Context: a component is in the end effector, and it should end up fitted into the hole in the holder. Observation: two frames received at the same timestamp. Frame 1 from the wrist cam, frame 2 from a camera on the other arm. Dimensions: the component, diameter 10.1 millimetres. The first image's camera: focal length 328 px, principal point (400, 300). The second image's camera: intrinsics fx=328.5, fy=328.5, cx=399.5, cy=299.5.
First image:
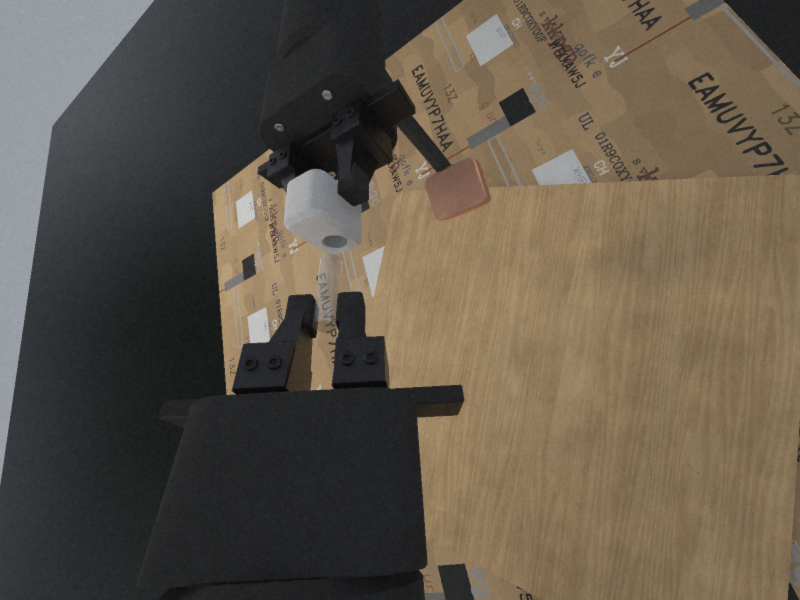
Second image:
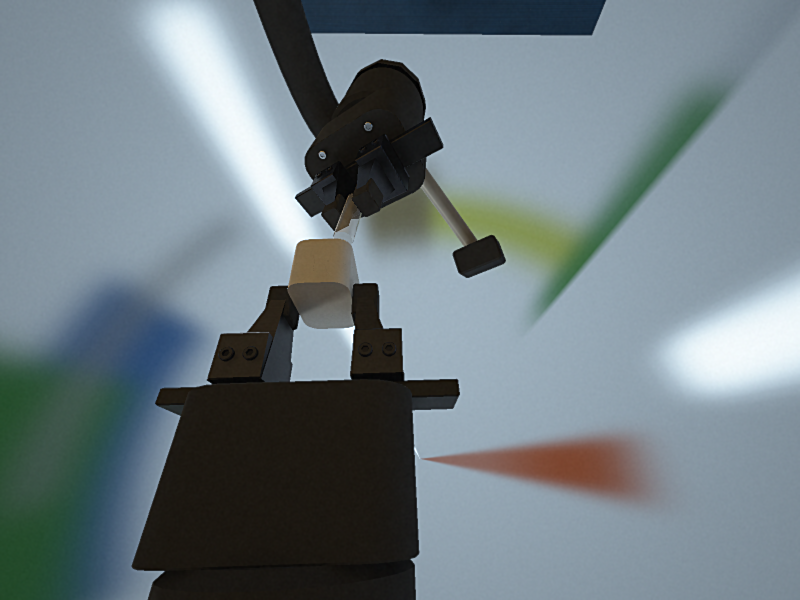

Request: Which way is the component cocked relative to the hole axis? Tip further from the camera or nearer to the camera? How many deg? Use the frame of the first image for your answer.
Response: Further, 12 deg
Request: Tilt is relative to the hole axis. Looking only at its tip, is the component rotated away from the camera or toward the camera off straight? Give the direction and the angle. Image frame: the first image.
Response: Away from the camera, 12°
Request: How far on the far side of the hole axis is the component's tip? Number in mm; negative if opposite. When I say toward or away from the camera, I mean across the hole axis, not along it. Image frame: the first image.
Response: -7.3
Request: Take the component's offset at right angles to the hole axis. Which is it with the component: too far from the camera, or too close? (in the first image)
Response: Too close to the camera, 7.3 mm.
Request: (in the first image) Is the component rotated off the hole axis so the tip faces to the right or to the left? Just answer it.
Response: Right
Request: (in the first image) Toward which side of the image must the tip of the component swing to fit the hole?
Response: Left
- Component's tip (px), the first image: (331, 260)
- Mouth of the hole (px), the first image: (335, 242)
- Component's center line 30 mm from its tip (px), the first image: (326, 314)
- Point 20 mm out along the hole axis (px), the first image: (334, 278)
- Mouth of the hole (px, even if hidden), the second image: (330, 253)
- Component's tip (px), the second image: (342, 239)
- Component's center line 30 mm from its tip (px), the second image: (354, 206)
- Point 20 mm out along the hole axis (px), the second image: (333, 221)
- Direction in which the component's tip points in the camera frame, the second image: [-0.08, 0.72, -0.69]
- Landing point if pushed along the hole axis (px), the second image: (340, 262)
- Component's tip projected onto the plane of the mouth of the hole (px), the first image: (332, 234)
